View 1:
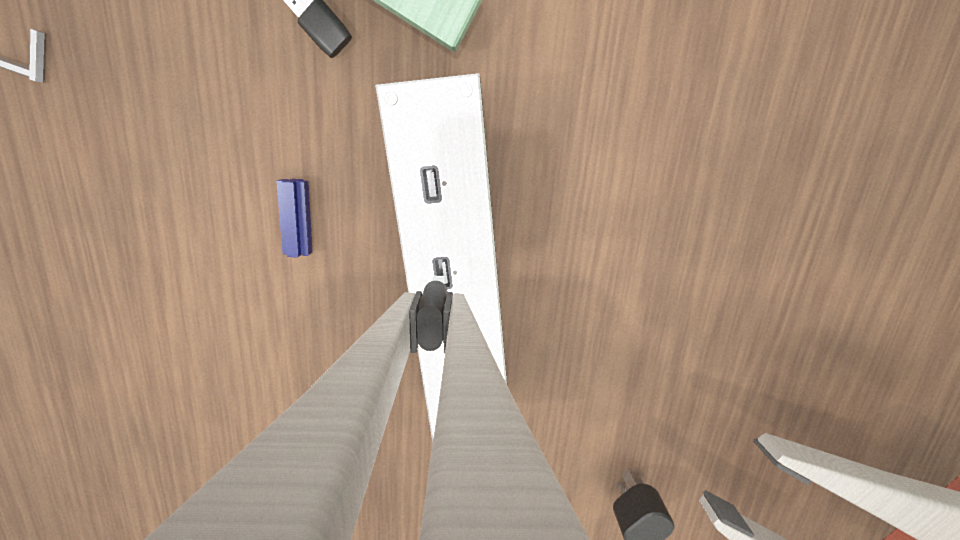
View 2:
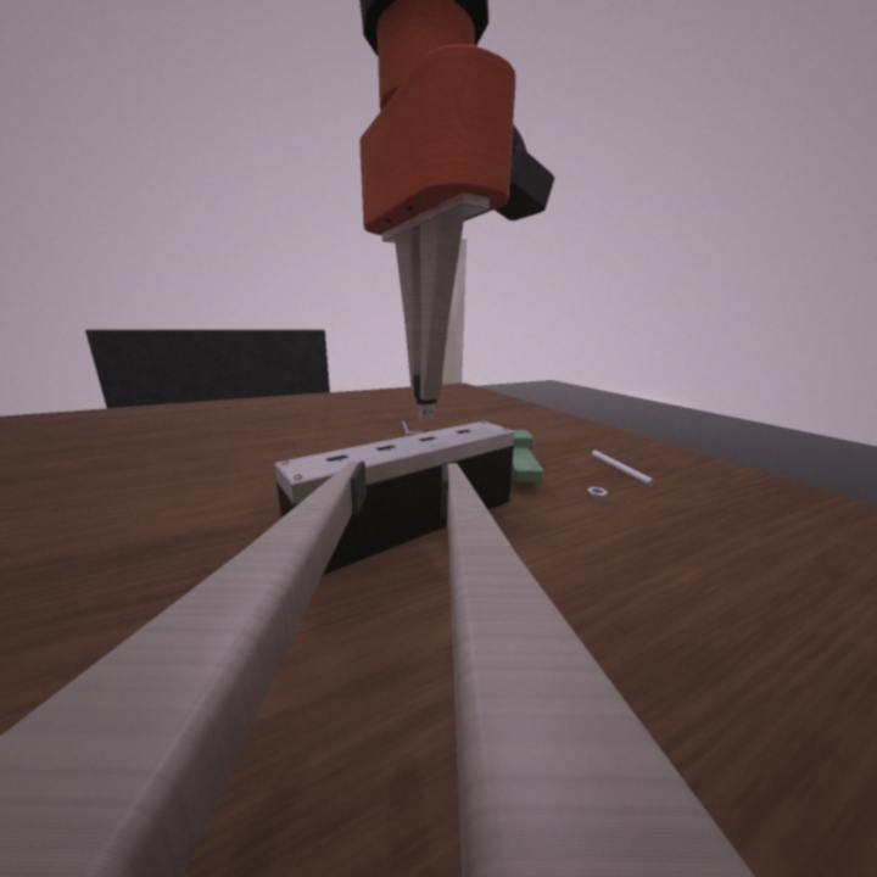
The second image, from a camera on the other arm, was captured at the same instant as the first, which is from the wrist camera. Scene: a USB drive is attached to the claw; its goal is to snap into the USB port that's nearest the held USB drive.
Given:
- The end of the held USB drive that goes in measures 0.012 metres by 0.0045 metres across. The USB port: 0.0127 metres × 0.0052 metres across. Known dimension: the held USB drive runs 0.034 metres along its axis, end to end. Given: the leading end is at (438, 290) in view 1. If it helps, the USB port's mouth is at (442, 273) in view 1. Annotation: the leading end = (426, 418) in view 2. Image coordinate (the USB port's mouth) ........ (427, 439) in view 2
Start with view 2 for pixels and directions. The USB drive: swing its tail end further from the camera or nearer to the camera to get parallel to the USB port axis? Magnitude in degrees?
0°
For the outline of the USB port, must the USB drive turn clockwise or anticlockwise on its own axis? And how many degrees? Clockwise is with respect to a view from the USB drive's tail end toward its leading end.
7° anticlockwise
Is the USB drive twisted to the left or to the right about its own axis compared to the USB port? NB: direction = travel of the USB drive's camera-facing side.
Left
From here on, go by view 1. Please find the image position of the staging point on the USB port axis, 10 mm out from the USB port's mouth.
(440, 281)
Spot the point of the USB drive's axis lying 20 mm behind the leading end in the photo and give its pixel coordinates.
(433, 311)
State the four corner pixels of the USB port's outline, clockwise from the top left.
(434, 260), (446, 258), (450, 286), (438, 288)
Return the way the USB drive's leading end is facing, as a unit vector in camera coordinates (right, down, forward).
[0.00, -0.30, 0.95]
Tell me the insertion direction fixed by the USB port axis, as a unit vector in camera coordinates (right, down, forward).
[0.00, -0.30, 0.95]
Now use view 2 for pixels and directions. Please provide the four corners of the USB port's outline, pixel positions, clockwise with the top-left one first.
(419, 439), (432, 436), (435, 438), (422, 441)
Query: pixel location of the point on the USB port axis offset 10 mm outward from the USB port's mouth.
(427, 427)
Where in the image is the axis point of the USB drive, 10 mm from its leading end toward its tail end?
(426, 405)
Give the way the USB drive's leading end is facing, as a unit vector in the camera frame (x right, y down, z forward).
[-0.01, 0.95, 0.31]
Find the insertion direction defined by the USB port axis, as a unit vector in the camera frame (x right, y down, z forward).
[-0.01, 0.95, 0.31]
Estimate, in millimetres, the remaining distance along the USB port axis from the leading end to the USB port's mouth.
17.5 mm
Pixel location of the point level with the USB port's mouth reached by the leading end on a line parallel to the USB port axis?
(426, 439)
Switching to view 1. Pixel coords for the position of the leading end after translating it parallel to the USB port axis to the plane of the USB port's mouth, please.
(442, 275)
